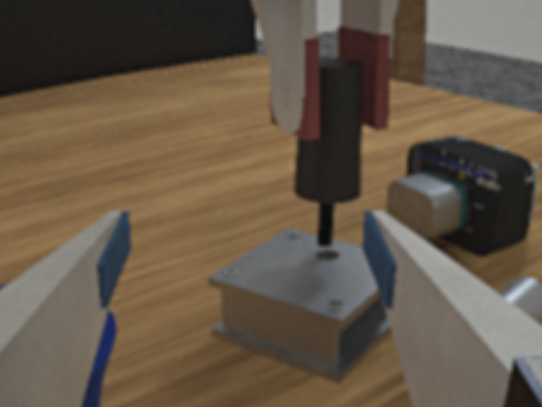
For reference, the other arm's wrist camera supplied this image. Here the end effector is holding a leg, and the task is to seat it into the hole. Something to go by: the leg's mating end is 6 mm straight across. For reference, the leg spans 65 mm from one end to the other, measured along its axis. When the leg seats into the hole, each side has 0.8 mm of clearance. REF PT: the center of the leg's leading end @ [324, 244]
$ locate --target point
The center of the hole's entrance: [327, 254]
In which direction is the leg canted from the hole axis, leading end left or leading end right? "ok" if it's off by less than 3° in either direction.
ok

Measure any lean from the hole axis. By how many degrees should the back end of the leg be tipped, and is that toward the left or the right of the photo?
1.6°, toward the left.

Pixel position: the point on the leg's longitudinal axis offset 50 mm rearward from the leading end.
[330, 106]

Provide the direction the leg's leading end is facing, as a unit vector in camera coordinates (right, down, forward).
[0.00, 0.92, 0.39]

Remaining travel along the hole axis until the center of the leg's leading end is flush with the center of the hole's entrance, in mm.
2.4 mm

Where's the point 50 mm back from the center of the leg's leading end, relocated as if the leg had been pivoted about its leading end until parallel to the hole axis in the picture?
[326, 107]

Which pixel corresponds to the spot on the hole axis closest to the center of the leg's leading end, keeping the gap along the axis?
[327, 248]

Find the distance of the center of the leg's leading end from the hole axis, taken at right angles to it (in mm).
4.1 mm
